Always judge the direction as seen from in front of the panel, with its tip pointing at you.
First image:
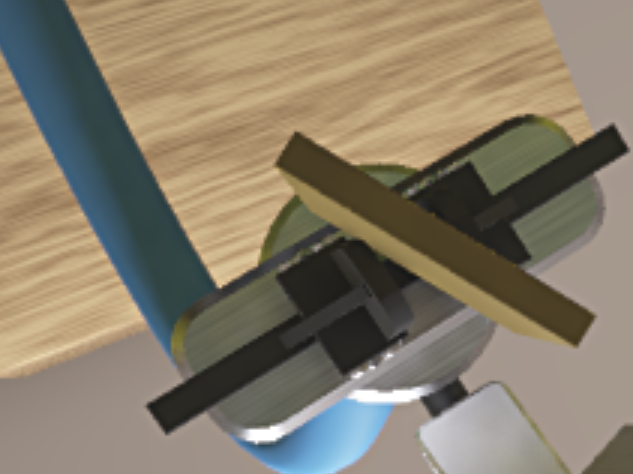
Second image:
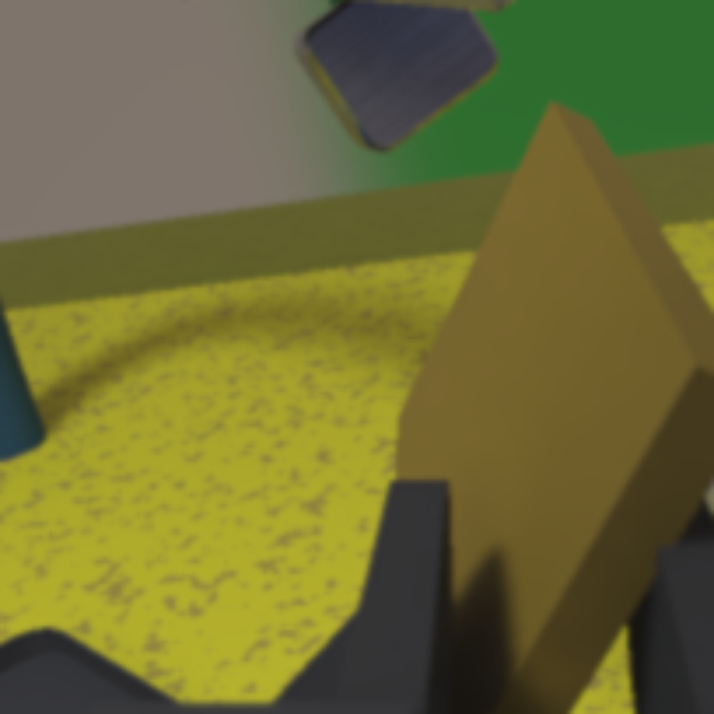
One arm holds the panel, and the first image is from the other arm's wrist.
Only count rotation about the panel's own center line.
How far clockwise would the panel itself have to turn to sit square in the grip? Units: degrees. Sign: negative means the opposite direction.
26
